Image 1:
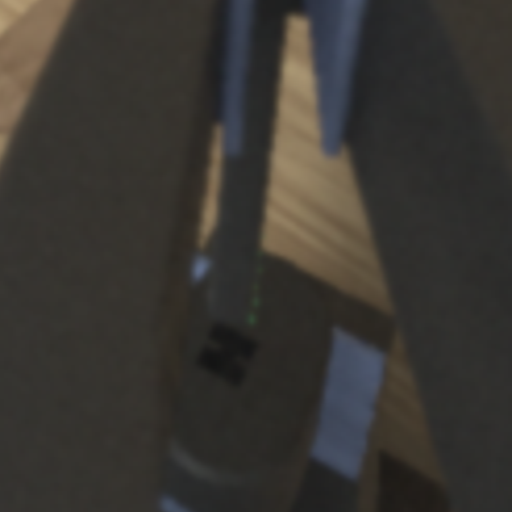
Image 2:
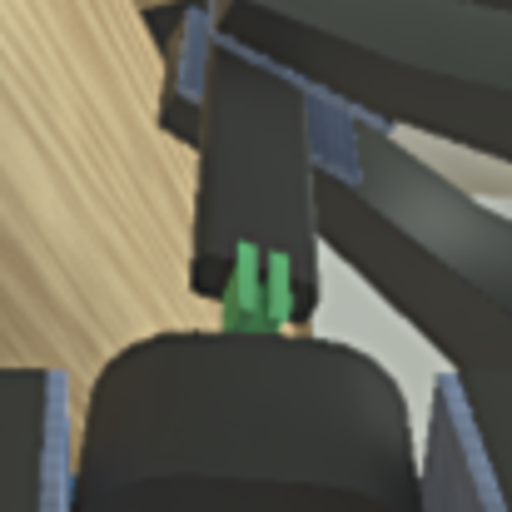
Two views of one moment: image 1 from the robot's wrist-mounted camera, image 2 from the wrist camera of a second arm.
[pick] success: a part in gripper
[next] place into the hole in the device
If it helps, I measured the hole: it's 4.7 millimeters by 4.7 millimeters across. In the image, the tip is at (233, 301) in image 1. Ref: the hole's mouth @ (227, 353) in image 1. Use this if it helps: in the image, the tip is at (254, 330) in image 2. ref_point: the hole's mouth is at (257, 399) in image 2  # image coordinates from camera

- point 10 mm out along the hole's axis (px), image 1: (233, 295)
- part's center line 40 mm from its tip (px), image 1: (262, 12)
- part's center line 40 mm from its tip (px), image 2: (254, 107)
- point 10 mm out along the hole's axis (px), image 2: (257, 320)
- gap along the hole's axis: 9 mm
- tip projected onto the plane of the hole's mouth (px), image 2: (254, 399)
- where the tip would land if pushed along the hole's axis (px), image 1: (228, 350)

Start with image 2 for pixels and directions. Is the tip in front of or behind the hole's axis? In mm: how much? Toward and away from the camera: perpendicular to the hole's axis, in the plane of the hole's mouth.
0 mm

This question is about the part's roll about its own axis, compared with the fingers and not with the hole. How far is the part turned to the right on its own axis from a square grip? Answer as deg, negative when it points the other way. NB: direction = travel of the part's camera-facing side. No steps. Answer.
-11

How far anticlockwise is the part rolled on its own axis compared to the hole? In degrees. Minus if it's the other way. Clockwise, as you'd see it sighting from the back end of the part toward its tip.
16

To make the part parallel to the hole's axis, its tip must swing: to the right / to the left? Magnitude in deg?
0°
